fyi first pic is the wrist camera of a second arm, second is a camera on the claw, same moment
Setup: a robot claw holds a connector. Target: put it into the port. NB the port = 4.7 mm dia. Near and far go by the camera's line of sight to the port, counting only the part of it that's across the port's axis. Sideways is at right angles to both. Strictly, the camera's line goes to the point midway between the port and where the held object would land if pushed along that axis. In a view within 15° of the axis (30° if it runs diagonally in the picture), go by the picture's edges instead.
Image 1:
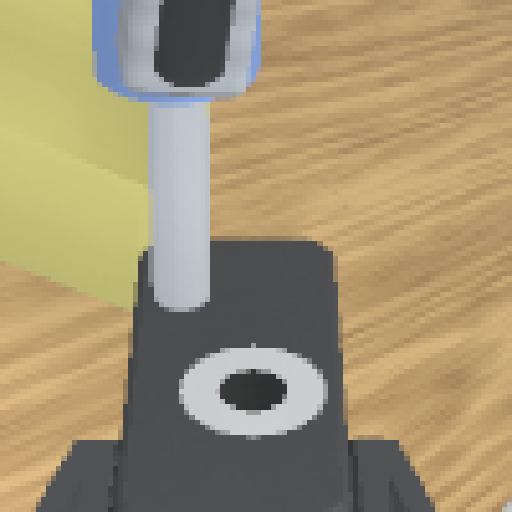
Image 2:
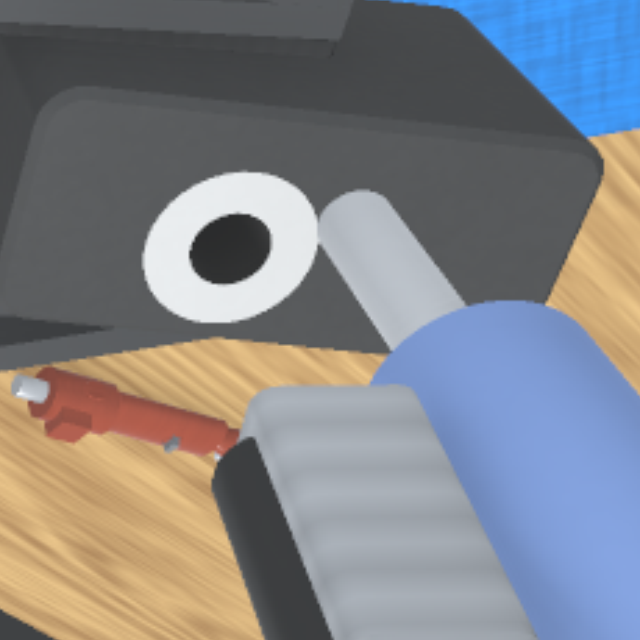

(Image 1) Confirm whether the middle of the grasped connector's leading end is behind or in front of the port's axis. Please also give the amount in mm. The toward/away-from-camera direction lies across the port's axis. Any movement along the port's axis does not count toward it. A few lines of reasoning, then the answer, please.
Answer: Image 1: leading end at x=181, y=300, port at x=253, y=390
Image 2: leading end at x=351, y=218, port at x=230, y=249
Let g be the gap along the axis, d the offset away from image 1's camera, and s the offset to the right in image 1
s ≈ -4.8 mm
In image 1 it looks 6.0 mm out along the axis: 0.8 g + 0.59 d + 0.01 s = 6.0
In image 2 it looks 6.2 mm across the axis (right is positive): 0.77 d - 0.64 s = 6.2
Solving: g = 4.6 mm, d = 4.1 mm
Final answer: behind, 4.1 mm

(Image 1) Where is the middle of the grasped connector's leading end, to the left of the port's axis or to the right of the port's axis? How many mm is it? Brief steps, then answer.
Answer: Leading end at x=181, y=300, port at x=253, y=390
Gap along the axis ≈ 4.6 mm
Pushed straight in, it lands at x=183, y=356
Its miss has a component of 69.8 px to the left
Scale that way ≈ 14.57 px/mm
Offset = 69.8 / 14.57 = 4.8 mm
Final answer: left, 4.8 mm

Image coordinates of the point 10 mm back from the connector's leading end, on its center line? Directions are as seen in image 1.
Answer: x=179, y=173

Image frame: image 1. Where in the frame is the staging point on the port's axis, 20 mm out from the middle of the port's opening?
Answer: x=252, y=130

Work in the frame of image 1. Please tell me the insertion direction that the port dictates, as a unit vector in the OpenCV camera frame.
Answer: [0.00, 0.92, 0.40]

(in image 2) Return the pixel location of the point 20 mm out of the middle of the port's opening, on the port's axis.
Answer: x=344, y=446

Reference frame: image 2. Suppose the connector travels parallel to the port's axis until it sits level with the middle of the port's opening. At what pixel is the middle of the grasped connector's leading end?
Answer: x=324, y=180
